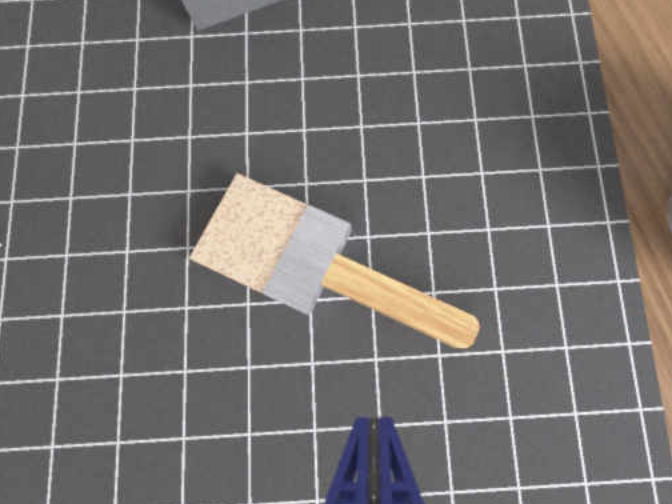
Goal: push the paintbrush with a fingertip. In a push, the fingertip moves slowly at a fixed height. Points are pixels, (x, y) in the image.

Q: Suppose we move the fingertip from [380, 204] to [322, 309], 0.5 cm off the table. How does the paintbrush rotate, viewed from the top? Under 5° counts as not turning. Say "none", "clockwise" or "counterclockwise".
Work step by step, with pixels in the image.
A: In the image, it goes mostly down.
The center of mass is at [315, 263].
The push's line passes right of the center of mass.
Pushing down, right of the center of mass, turns it clockwise.
Answer: clockwise
